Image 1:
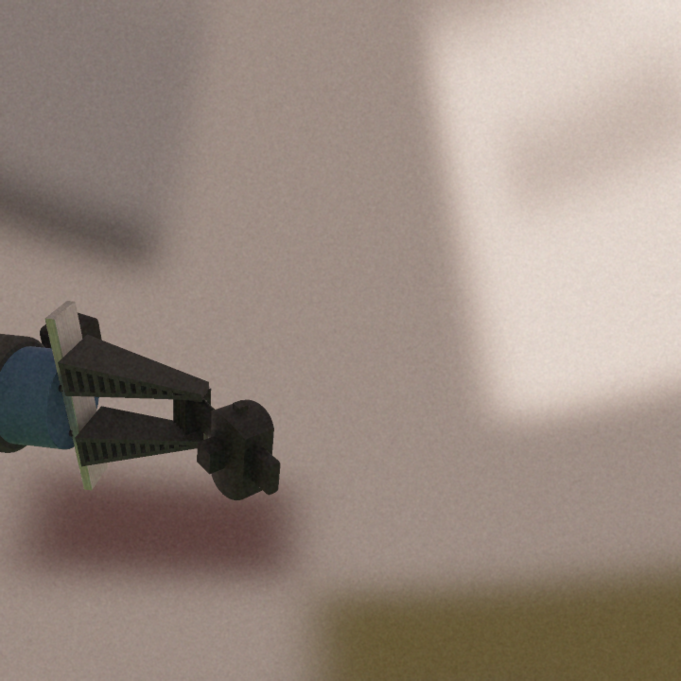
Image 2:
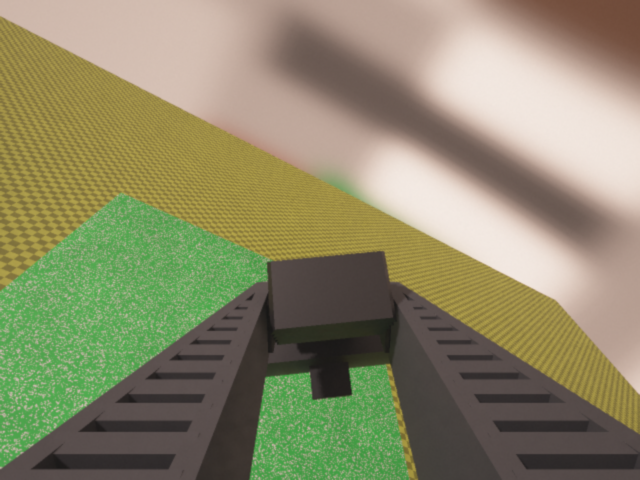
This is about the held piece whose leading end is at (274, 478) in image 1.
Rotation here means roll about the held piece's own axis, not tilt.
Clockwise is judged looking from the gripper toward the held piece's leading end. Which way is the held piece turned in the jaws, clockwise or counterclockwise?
counterclockwise
